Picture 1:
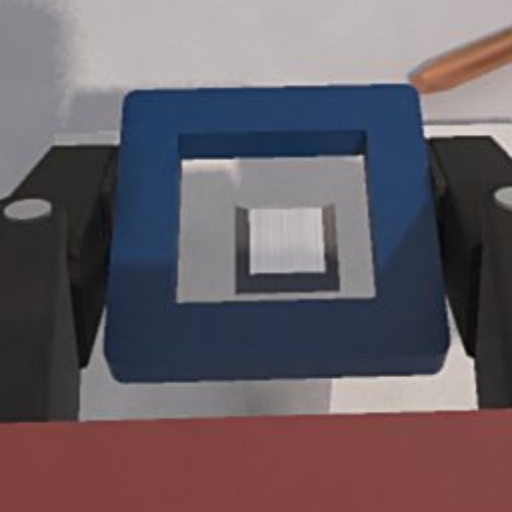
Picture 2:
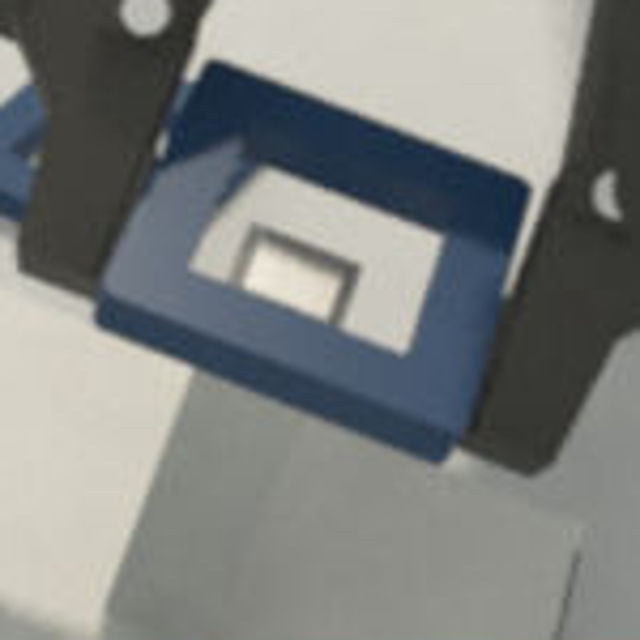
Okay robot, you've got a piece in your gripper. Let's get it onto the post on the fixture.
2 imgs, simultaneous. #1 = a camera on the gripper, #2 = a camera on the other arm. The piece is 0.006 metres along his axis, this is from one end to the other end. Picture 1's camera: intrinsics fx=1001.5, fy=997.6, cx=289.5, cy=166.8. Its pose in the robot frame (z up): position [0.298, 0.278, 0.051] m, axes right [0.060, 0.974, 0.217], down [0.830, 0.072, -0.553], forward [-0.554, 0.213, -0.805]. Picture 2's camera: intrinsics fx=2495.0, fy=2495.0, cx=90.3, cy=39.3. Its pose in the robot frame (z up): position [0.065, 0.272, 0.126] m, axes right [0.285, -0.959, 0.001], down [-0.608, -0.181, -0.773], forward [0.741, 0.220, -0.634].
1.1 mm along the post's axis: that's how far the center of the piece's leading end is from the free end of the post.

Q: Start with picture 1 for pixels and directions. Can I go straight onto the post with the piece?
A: Yes. It's lined up and straight, so slide it straight on.
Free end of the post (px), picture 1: [286, 240]
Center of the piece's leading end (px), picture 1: [274, 235]
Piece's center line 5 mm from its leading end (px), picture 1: [274, 213]
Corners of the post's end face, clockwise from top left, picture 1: [249, 209], [321, 207], [325, 271], [249, 273]
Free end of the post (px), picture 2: [296, 272]
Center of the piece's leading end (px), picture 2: [312, 270]
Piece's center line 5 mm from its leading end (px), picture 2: [326, 236]
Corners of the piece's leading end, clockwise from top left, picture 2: [194, 90], [518, 217], [445, 472], [85, 327]
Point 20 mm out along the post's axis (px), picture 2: [352, 133]
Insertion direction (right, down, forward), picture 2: [-0.21, 0.71, 0.67]
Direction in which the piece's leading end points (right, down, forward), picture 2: [-0.21, 0.71, 0.67]
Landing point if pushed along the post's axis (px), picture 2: [309, 277]
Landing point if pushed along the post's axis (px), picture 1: [274, 240]
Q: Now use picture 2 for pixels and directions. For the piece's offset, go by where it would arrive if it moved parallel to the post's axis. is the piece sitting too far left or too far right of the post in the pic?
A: too far right
